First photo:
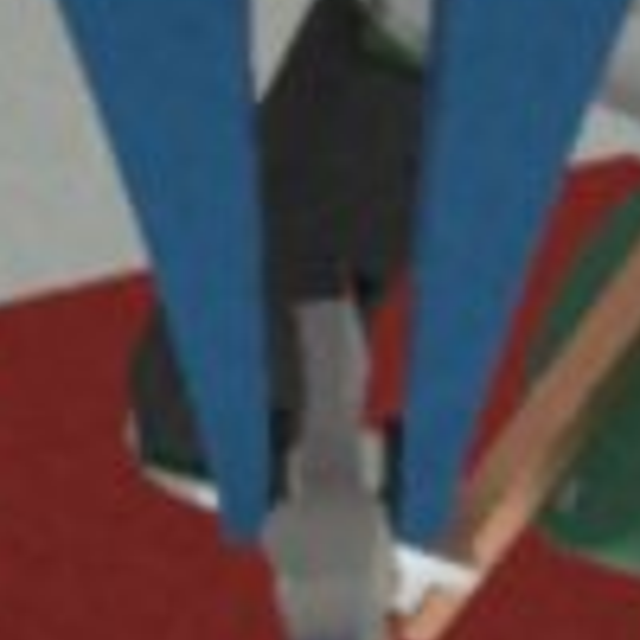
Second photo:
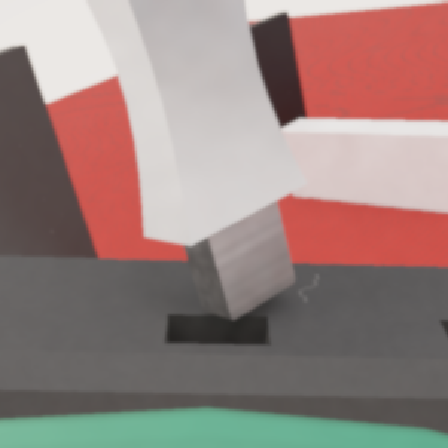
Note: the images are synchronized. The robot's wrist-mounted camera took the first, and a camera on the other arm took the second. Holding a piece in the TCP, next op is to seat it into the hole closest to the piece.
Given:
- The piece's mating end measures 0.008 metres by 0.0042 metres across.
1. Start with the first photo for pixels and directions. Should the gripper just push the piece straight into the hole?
Not yet. Tilt the piece's tail end 11.9° right and 11.4° closer to the camera, pivoting on its tip. Roll it 39.5° clockwise, as seen from its tail end. Move the piece 1.2 mm right and 4.8 mm farther from the camera. Then guide it straight in.
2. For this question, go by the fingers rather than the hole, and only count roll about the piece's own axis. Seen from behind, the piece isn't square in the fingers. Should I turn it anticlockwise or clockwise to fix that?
clockwise
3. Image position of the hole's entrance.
(348, 299)
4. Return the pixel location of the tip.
(333, 280)
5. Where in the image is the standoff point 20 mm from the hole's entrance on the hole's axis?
(376, 399)
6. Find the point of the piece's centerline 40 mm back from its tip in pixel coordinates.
(335, 548)
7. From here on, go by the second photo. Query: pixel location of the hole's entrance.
(217, 329)
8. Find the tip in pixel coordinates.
(250, 297)
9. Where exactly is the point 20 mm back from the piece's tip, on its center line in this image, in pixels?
(191, 78)
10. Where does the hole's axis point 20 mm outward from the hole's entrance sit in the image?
(223, 98)
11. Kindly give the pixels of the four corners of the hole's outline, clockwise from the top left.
(167, 314), (267, 316), (270, 345), (164, 343)
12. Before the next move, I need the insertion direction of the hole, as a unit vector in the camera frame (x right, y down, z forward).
[-0.03, 0.86, 0.50]
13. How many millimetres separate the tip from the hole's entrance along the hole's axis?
1.3 mm
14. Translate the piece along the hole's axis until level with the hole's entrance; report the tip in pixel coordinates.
(249, 309)
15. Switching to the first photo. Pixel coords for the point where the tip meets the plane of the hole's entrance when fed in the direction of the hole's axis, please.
(332, 274)
